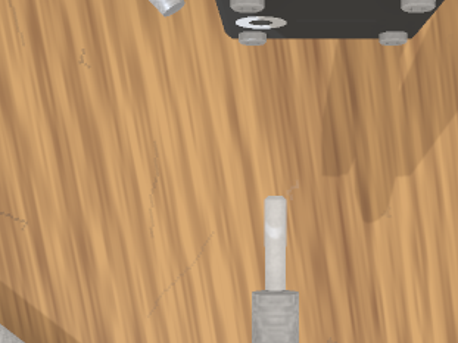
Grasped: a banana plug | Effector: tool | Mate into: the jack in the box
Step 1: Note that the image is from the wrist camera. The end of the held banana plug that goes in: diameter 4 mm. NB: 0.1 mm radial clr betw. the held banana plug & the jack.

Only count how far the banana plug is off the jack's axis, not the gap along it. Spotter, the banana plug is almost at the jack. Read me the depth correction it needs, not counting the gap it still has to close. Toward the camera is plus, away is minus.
+3 mm
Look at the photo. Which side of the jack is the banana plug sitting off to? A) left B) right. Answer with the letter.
B
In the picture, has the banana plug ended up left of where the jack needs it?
No
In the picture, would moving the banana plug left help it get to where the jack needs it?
Yes
